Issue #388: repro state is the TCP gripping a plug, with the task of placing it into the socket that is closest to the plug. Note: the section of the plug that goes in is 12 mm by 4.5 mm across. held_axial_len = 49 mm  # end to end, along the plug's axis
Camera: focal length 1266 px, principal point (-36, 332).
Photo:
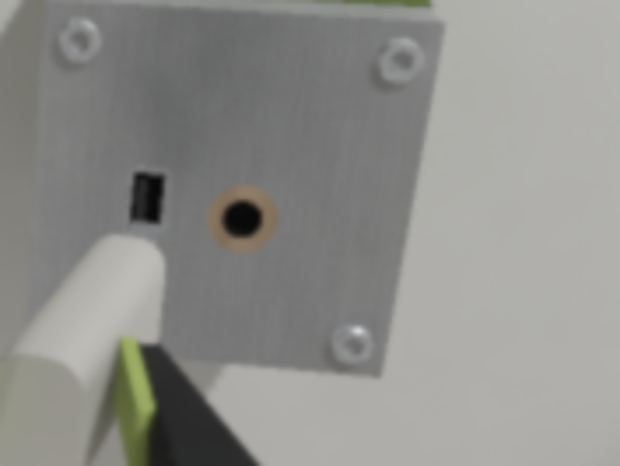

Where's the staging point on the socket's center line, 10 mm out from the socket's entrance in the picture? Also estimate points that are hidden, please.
(144, 232)
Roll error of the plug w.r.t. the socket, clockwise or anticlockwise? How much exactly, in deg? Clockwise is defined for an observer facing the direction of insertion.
0°
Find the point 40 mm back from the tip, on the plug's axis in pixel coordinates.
(60, 392)
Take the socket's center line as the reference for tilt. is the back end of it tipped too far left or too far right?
left
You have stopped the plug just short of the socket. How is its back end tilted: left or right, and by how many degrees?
Left, 11°
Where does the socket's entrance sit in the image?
(146, 211)
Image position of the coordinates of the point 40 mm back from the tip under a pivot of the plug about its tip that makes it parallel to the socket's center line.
(137, 403)
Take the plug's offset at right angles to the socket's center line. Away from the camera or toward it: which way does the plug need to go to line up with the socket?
away
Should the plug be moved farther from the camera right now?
Yes
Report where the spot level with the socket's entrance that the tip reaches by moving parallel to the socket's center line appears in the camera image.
(149, 193)
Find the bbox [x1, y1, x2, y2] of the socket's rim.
[126, 171, 166, 251]
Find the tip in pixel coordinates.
(145, 267)
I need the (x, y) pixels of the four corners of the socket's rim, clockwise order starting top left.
(133, 171), (166, 173), (158, 251), (126, 248)
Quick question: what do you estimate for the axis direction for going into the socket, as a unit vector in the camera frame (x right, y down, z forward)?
[0.15, -0.38, 0.91]
